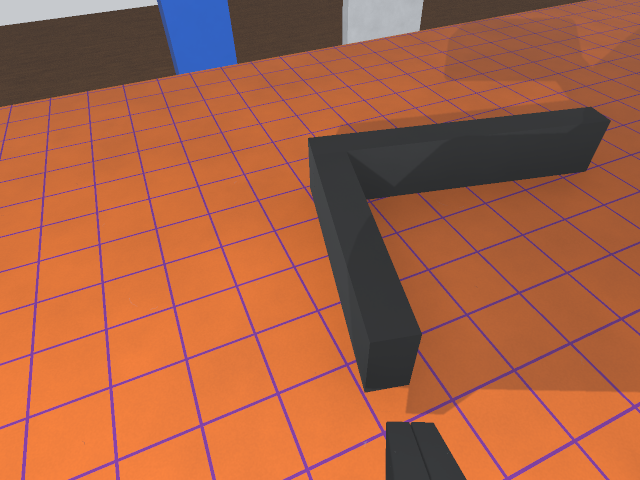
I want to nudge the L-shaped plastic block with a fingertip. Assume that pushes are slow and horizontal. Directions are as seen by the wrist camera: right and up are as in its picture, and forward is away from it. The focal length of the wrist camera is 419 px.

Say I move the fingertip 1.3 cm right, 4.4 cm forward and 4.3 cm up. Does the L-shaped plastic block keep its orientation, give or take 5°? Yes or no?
Yes

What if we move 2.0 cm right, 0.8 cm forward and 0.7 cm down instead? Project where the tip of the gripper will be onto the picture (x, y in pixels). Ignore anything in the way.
(472, 464)

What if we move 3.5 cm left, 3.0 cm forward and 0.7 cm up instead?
(291, 390)
